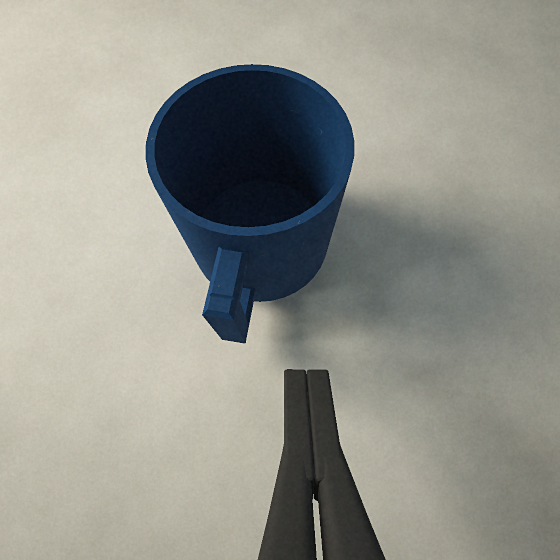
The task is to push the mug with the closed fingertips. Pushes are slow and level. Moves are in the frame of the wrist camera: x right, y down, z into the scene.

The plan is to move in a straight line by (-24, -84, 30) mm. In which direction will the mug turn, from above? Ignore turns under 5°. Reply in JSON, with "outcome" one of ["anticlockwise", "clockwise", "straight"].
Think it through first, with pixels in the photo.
The push goes from (305, 379) to (249, 181).
In the photo, it goes mostly up.
The center of mass is at (255, 216). Projected to the push's height, it's at (252, 191).
The push's line passes through the center of mass.
Pushing up, through the center of mass, slides it with almost no turn.
Answer: {"outcome": "straight"}

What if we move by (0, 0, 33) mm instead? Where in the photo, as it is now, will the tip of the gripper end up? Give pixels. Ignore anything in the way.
(300, 360)

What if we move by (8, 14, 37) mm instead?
(316, 388)

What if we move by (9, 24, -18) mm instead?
(337, 467)

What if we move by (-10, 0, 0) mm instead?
(280, 379)

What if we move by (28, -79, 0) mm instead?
(380, 171)

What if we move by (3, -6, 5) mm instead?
(312, 361)

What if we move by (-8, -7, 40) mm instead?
(284, 342)

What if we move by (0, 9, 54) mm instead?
(298, 368)
